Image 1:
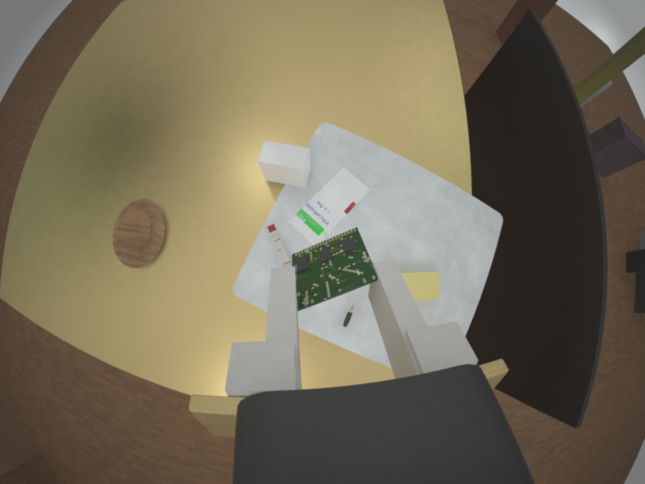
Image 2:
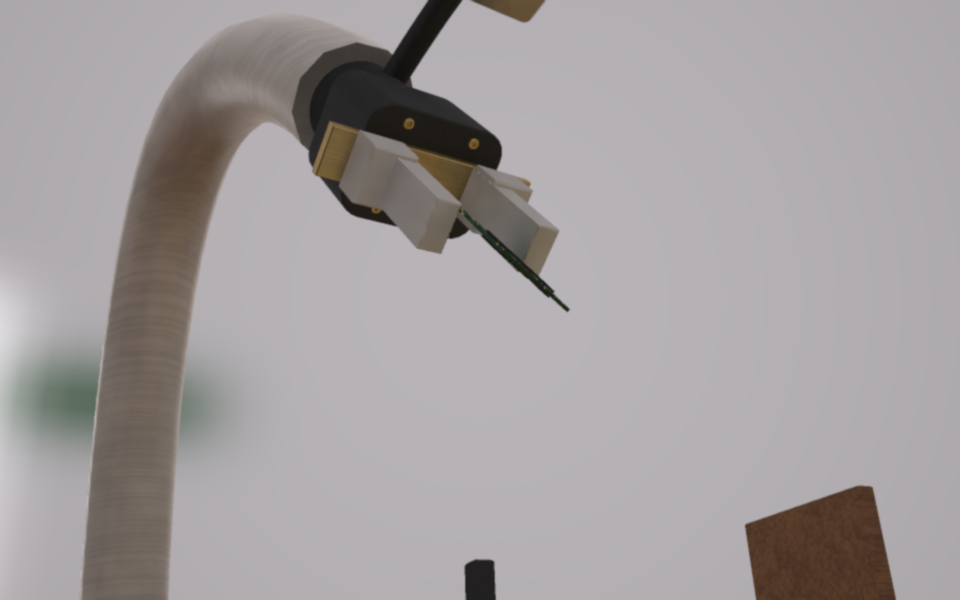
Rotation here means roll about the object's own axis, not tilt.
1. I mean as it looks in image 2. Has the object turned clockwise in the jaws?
Yes
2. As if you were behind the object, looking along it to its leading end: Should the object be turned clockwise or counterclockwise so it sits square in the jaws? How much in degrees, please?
24 deg clockwise
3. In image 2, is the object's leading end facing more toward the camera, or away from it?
Toward
